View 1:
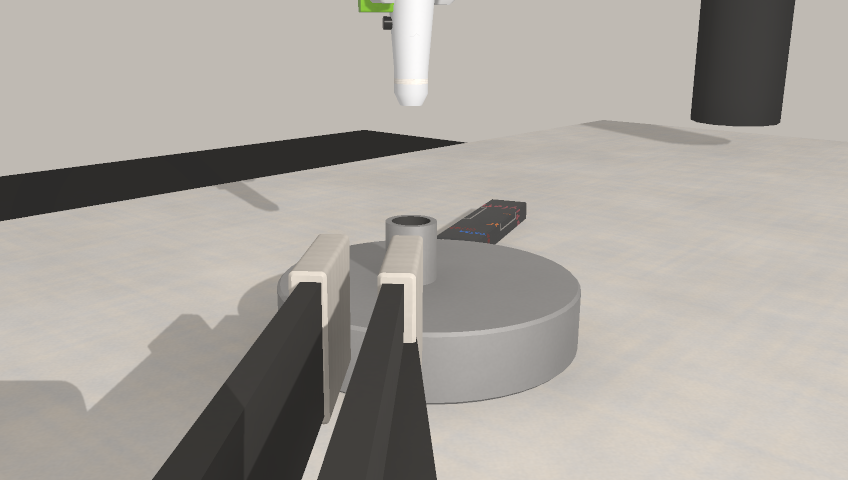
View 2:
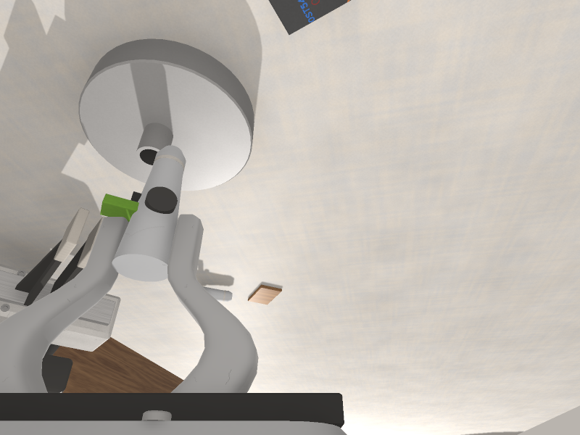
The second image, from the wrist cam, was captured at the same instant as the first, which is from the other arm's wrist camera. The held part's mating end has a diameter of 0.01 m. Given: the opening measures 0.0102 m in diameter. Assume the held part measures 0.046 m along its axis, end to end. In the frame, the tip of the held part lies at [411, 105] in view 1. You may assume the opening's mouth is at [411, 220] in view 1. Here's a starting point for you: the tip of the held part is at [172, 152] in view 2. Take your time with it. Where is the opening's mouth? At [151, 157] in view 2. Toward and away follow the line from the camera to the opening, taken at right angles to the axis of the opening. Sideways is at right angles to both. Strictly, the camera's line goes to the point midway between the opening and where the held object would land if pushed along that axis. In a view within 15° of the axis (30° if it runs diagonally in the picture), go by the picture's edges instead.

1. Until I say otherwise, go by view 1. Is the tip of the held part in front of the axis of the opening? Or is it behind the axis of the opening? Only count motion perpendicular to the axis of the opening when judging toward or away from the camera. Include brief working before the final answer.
View 1: tip at [411, 105], opening at [411, 220]
View 2: tip at [172, 152], opening at [151, 157]
Let g be the gap along the axis, d the offset away from view 1's camera, and s the offset to the right in view 1
s ≈ -0.2 mm
In view 1 it looks 34.1 mm out along the axis: 0.97 g + 0.24 d = 34.1
In view 2 it looks -4.0 mm out along the axis: 0.74 g - 0.66 d + 0.12 s = -4.0
Solving: g = 26.4 mm, d = 35.6 mm
So: behind
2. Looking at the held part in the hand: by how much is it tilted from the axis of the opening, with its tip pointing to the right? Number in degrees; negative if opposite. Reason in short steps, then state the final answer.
Tip at [411, 105]
20 mm back along its center line: [411, 35]
If it were straight, that would be at [411, 35]
The difference has a component of 0.0 px to the right
At about 3.47 px/mm, that's 0.0 / 3.47 = 0.0 mm
Its back end leans asin(0.0 / 20) = 0° that way
So: 0
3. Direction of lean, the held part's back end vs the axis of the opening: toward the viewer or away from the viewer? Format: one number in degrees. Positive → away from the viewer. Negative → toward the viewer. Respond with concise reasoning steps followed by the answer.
If it were straight, the held part would be seen about 85° from end-on
It's seen about 85° from end-on
Its back end leans 85 - 85 = 0°
So: 0
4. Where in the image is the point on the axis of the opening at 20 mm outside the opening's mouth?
[411, 144]
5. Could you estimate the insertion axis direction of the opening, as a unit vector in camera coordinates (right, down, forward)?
[-0.01, 0.96, 0.26]
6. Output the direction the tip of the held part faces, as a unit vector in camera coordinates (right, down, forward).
[-0.01, 0.96, 0.26]
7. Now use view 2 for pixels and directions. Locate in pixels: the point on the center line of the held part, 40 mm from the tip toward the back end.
[147, 250]
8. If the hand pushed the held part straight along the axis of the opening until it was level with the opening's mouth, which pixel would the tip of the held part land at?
[185, 104]
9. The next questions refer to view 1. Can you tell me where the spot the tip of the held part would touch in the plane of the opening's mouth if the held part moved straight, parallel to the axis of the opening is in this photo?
[410, 192]
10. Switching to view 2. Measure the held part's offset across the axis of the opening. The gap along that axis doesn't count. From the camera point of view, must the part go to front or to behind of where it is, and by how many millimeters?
To behind, 35.0 mm
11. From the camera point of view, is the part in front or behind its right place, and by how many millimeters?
In front, 35.0 mm
